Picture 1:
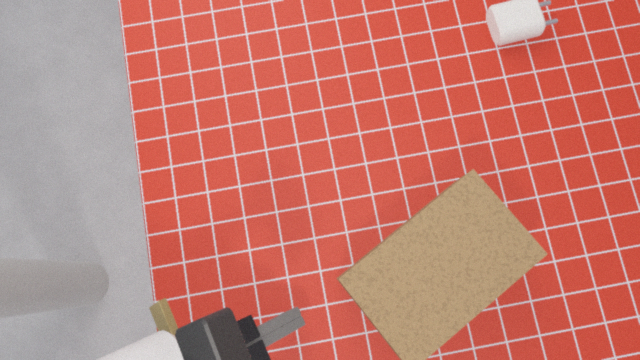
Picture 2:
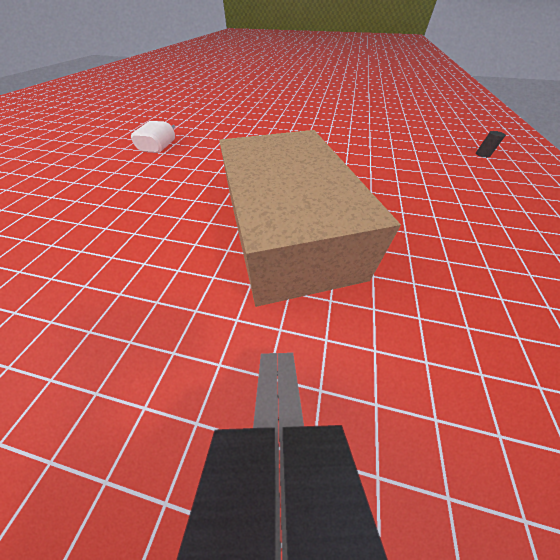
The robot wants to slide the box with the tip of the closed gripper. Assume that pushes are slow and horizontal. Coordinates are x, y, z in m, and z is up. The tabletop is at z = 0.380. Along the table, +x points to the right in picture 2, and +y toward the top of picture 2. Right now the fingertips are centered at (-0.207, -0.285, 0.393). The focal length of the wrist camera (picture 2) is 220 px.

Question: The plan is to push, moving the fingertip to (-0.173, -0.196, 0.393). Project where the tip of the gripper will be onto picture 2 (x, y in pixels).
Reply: (324, 244)

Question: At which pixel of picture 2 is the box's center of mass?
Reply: (289, 205)

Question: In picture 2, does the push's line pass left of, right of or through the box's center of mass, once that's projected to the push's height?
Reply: Right of it

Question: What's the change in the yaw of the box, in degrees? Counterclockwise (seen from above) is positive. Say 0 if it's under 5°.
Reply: 14

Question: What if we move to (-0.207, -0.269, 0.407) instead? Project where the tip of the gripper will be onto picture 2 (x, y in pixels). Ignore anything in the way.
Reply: (277, 326)
